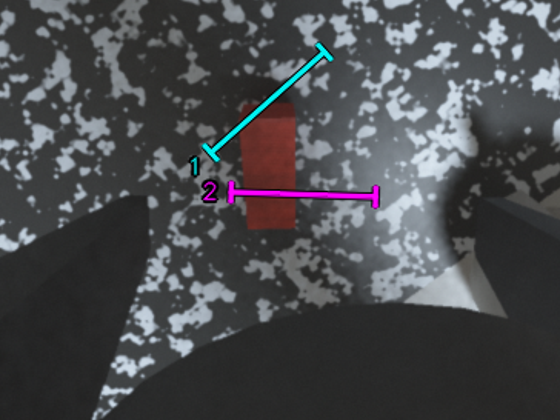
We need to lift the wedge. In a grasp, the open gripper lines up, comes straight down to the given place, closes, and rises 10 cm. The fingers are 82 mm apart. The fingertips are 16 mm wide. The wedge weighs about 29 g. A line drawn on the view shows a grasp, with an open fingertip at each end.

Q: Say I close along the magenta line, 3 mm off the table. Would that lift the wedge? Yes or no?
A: Yes
